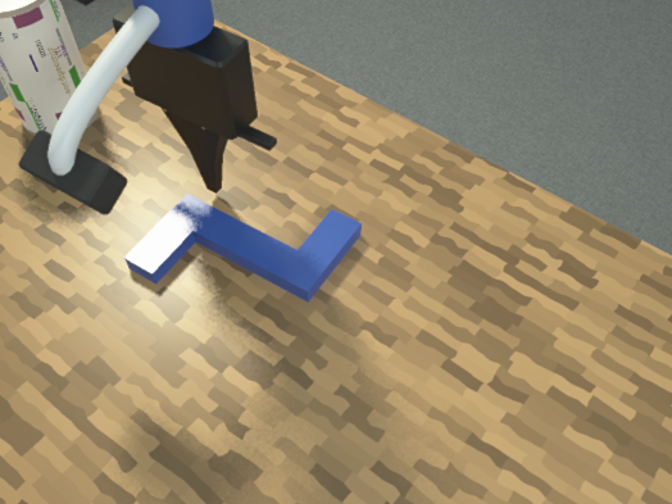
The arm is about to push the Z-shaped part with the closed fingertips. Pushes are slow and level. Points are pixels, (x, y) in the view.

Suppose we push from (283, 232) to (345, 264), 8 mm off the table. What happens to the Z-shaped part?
It slides, and turns clockwise by about 10° (seen from above).
